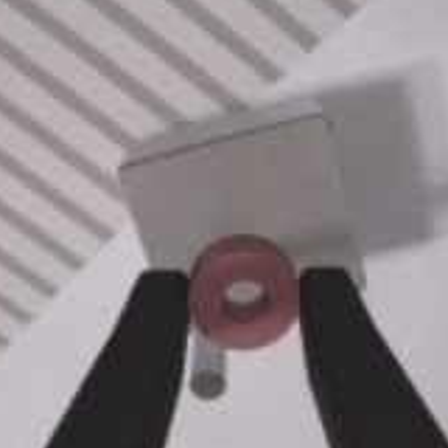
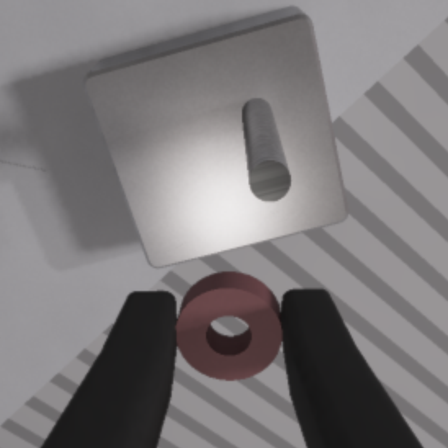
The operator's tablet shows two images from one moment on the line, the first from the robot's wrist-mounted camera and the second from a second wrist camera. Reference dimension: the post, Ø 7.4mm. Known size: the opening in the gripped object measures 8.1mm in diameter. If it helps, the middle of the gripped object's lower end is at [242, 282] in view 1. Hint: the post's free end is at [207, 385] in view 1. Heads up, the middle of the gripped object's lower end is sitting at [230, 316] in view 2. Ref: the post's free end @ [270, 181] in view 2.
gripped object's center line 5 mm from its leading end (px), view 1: [244, 296]
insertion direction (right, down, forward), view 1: [-0.05, -0.51, 0.86]
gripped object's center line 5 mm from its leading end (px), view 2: [229, 330]
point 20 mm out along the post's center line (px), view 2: [278, 223]
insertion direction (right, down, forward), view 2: [-0.05, -0.51, 0.86]
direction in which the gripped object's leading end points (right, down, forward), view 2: [0.00, -0.51, 0.86]
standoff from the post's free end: 3.7 mm
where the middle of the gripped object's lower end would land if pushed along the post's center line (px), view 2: [230, 307]
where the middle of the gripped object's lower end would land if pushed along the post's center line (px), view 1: [242, 273]
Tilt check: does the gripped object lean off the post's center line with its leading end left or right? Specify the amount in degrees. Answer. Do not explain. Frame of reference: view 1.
left, 3°
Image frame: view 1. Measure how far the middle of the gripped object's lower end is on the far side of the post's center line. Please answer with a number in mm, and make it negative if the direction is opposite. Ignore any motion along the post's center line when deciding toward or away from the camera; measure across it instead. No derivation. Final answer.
-24.9
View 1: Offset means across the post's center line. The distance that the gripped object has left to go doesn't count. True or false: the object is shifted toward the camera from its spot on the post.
True
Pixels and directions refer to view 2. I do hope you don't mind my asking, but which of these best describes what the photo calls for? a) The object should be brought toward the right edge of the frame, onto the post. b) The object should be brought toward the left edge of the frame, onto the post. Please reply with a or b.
a
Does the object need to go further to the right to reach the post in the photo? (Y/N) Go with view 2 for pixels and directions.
Y
